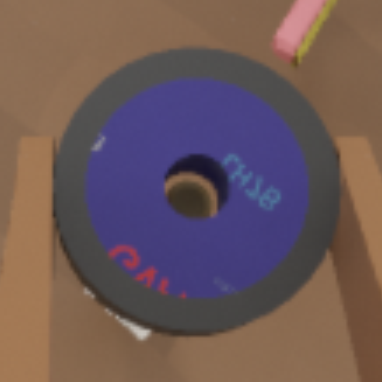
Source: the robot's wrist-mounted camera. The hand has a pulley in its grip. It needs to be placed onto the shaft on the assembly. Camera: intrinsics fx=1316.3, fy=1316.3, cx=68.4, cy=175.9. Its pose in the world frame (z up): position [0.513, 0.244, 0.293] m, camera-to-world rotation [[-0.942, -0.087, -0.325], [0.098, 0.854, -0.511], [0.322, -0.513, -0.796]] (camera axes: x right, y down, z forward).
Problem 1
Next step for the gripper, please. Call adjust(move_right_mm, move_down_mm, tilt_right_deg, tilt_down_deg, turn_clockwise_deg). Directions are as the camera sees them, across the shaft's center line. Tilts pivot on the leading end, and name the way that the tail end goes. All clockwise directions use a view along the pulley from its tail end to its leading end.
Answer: adjust(0.2, 0.0, 0, 0, 0)
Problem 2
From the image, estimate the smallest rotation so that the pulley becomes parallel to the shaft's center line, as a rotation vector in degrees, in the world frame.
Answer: [0, 0, 0]
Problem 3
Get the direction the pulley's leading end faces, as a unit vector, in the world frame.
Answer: [-0.33, -0.36, -0.87]
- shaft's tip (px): [188, 203]
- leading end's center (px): [187, 203]
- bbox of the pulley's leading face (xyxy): [54, 74, 320, 337]
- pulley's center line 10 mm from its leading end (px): [193, 193]
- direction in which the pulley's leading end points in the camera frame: [0.00, 0.17, 0.98]
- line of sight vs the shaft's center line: 10.0 degrees
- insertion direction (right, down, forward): [0.00, 0.17, 0.99]
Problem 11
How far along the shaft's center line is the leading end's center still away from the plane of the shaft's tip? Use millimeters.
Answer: Hard to tell when looking along the axis: roughly 0 to 16 mm. A side view would help.
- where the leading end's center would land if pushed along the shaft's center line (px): [187, 203]
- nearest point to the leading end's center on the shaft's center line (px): [188, 203]
